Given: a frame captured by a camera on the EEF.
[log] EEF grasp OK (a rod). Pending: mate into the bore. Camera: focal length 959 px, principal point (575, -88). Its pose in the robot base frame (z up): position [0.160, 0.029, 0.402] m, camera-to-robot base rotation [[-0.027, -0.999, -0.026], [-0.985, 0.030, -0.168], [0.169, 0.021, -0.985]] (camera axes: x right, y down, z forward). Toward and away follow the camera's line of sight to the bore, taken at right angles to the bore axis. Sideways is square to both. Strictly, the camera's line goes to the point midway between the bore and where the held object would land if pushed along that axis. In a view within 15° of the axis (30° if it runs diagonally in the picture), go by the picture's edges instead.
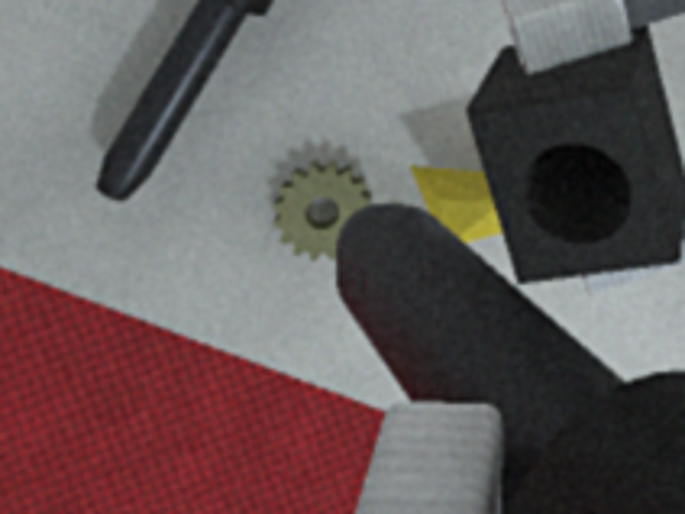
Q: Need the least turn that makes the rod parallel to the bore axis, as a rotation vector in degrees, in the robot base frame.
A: [-37, -13, -4]
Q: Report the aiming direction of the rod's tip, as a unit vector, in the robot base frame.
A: [0.00, 0.31, -0.95]
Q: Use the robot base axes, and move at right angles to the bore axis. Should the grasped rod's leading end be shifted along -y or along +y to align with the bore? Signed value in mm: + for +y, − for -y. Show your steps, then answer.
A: Move right ≈ 28.0 mm, along [-0.44, -0.88, 0.20]
Move farther from the camera ≈ -18.3 mm, along [-0.87, 0.36, -0.33]
y: 28.0 × -0.88 + -18.3 × 0.36 = -31.2 mm
Answer: -31.2
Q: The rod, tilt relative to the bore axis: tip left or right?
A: left
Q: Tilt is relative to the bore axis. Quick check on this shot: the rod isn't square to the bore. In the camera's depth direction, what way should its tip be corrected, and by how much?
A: Toward the camera, 29°
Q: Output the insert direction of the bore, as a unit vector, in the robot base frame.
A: [0.22, -0.32, -0.92]
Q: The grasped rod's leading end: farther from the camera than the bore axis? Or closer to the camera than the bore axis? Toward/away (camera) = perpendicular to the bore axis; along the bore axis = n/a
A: farther
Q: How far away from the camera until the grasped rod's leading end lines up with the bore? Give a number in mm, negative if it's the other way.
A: -18.3
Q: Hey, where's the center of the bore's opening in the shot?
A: (576, 194)
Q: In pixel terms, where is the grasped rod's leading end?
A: (374, 241)
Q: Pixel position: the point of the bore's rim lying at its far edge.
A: (555, 237)
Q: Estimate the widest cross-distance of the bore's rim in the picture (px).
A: 112 px
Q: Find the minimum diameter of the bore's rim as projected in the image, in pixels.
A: 98 px
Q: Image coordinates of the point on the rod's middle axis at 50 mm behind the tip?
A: (490, 371)
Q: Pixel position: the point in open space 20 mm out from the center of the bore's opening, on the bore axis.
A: (556, 263)
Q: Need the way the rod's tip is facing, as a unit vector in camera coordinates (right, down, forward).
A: [-0.47, -0.01, 0.88]
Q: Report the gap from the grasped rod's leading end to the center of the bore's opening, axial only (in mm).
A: 10.5 mm
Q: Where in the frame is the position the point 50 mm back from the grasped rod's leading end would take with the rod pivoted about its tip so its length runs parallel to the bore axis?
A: (224, 484)
